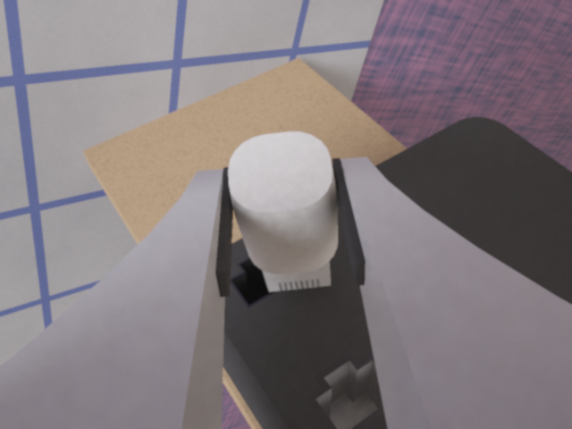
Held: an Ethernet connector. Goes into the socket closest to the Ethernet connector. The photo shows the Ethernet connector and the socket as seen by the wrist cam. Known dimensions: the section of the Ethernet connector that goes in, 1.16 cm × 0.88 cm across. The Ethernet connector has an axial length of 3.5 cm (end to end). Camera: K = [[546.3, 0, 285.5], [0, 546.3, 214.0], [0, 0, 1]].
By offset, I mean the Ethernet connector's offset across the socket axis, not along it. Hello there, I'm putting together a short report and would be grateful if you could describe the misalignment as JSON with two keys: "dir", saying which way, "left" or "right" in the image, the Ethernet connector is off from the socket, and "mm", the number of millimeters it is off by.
{"dir": "right", "mm": 6}

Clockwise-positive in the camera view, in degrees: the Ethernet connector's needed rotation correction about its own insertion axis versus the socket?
-30°

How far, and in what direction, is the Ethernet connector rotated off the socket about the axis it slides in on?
30 degrees clockwise

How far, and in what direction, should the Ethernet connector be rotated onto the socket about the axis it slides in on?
30 degrees counterclockwise

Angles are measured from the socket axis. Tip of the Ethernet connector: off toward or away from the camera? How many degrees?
Away, 9°

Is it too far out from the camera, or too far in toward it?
Too far in toward the camera, 1 mm.

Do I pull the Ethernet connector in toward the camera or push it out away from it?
Push it out away from the camera, 1 mm.

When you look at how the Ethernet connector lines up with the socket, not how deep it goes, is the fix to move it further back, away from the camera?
Yes

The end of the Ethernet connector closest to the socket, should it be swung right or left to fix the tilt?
It should be swung left.

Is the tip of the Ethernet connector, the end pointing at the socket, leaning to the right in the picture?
Yes

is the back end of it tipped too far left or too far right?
left
